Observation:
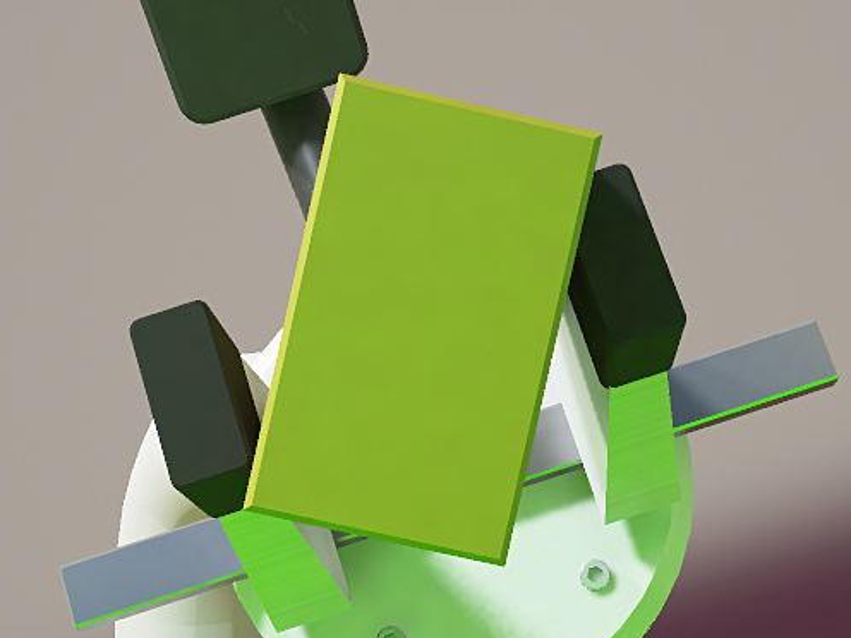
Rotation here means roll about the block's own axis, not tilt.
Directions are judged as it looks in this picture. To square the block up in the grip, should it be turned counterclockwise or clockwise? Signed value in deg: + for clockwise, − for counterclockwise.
-31
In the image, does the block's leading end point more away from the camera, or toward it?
Toward
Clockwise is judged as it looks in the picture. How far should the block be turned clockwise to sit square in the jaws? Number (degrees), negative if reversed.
-31
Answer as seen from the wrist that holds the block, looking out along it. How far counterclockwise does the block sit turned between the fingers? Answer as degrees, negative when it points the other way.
31
